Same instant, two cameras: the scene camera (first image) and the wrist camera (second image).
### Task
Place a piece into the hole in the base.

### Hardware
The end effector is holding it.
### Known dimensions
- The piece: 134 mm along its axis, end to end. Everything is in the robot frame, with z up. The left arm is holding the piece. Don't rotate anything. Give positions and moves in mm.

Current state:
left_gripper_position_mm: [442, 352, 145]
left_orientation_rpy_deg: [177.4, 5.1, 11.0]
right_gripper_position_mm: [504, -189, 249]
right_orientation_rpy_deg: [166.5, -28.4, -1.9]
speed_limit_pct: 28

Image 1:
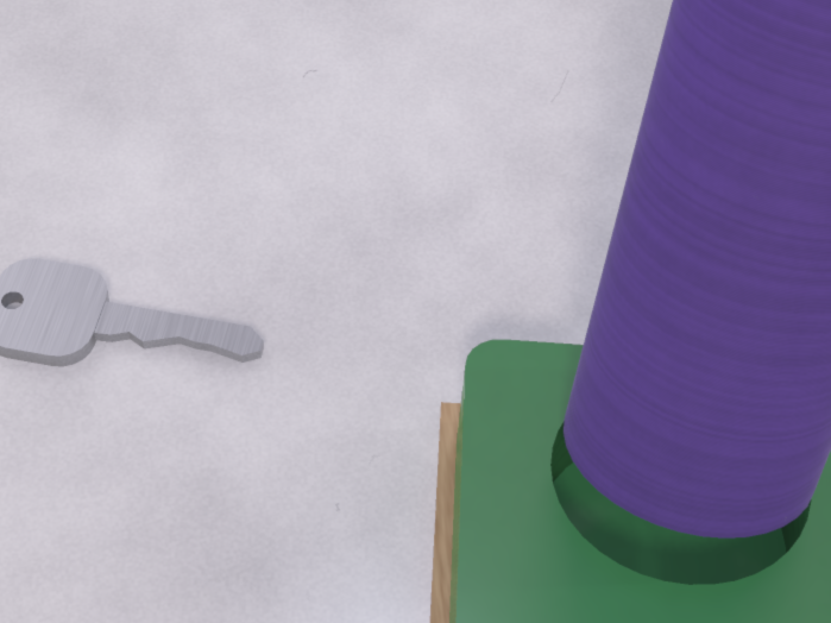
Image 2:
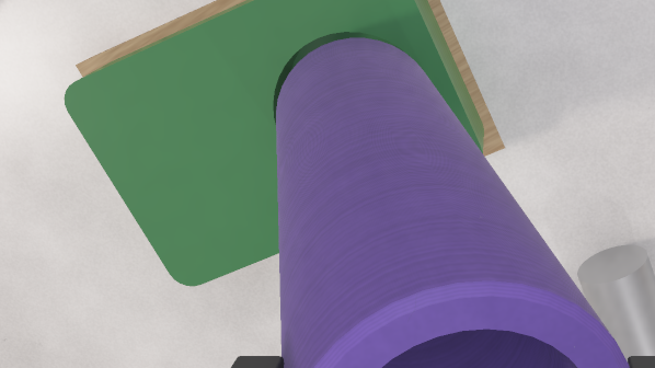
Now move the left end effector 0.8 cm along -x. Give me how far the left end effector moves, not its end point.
[-8, 0, 0]
